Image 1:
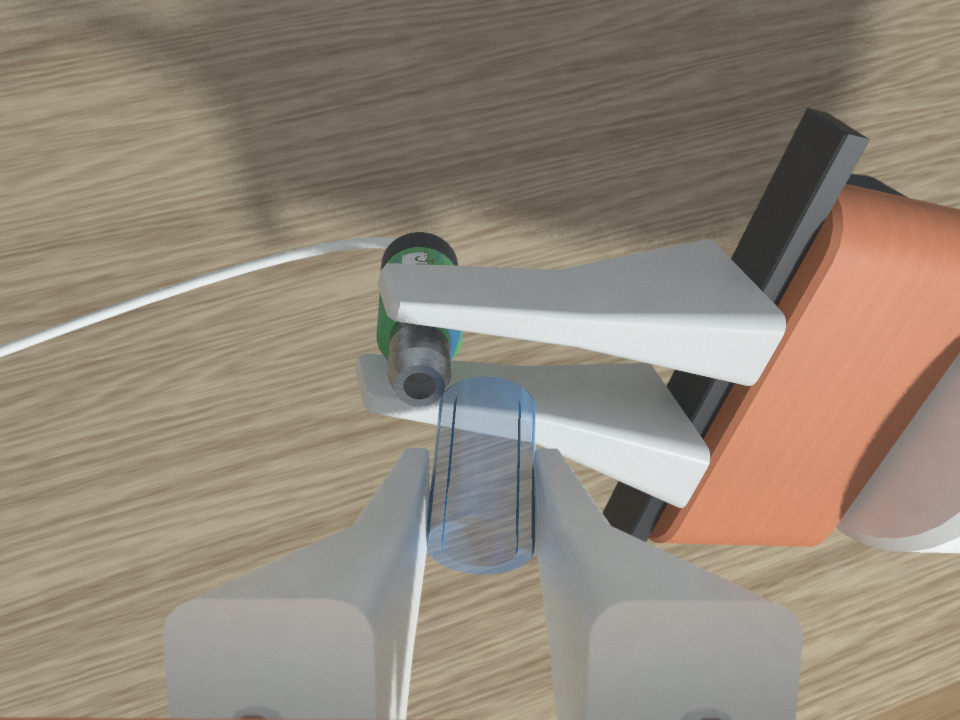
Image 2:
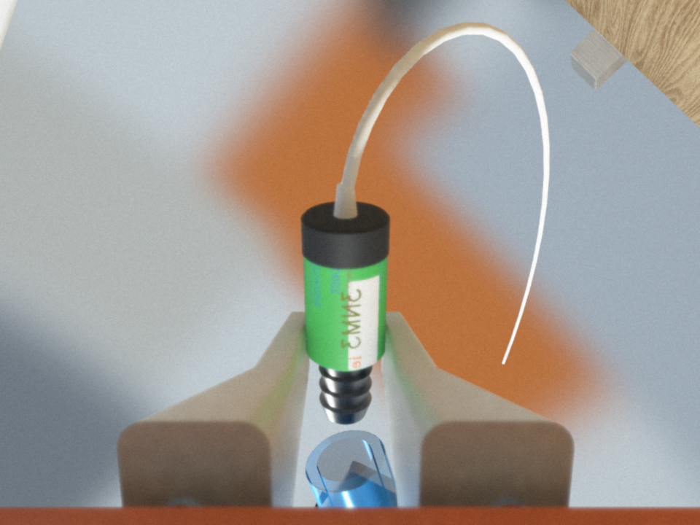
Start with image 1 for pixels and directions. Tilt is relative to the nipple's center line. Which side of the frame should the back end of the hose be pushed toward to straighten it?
Right
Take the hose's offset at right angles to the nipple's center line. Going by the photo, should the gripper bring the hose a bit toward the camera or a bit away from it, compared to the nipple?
A bit toward the camera, 4 mm.
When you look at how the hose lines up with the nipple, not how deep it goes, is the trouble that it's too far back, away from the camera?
Yes
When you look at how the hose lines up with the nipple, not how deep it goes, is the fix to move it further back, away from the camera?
No
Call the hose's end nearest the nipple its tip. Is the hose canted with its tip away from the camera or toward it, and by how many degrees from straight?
Tip toward the camera, 14.0°
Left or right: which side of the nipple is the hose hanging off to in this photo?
right
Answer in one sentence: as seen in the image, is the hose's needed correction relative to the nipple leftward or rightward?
Its needed correction is leftward.
